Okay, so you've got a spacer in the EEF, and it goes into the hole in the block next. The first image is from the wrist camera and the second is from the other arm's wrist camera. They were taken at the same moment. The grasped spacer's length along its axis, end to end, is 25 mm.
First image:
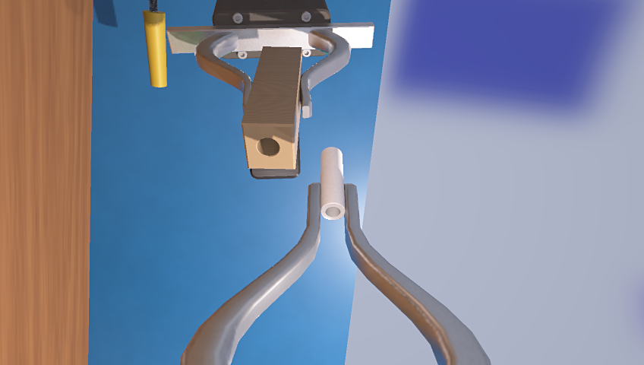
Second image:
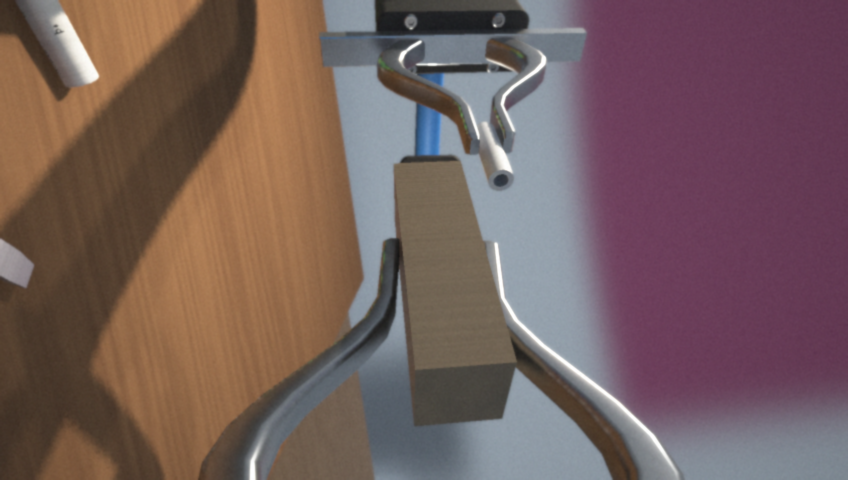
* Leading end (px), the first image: [331, 155]
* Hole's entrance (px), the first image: [268, 147]
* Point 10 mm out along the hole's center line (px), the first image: [264, 166]
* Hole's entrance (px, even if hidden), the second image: [424, 192]
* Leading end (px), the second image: [501, 180]
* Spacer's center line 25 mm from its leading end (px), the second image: [483, 132]
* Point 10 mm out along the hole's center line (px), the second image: [420, 170]
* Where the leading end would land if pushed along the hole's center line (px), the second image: [503, 187]
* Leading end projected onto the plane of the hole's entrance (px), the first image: [331, 149]
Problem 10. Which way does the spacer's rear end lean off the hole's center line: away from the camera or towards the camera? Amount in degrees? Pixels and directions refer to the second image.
0°
